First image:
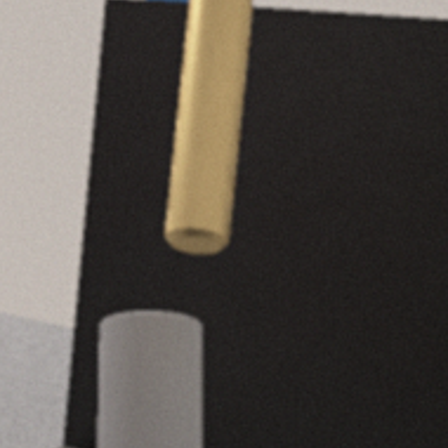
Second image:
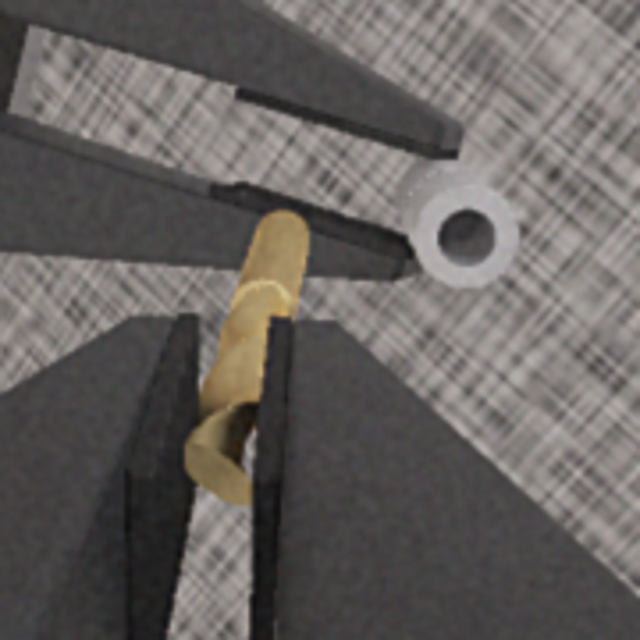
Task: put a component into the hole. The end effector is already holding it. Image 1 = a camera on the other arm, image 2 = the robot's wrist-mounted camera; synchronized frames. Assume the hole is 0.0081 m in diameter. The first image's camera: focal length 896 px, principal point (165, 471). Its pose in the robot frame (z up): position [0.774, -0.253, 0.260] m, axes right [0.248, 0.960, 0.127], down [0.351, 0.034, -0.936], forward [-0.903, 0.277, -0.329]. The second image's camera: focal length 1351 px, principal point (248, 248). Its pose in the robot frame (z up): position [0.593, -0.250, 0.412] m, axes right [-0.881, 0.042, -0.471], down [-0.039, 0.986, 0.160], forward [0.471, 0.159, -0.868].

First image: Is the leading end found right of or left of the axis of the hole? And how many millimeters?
6 mm right

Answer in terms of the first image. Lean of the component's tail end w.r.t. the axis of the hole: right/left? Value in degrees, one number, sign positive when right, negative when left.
5

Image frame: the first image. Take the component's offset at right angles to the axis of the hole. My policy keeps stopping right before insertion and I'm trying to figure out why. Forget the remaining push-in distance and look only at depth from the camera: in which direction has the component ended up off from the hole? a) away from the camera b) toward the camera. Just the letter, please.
b

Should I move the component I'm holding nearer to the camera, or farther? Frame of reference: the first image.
I should move it farther.
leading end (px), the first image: (196, 245)
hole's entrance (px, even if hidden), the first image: (150, 324)
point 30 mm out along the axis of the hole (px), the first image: (153, 118)
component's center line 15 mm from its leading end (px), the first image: (209, 117)
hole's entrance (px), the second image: (466, 237)
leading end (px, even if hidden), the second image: (283, 236)
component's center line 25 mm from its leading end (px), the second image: (269, 287)
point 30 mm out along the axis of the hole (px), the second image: (495, 278)
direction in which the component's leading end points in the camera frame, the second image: [0.09, -0.25, 0.97]
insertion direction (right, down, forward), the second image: [0.05, -0.16, 0.99]
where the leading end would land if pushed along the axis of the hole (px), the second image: (283, 233)
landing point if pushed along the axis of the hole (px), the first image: (196, 270)
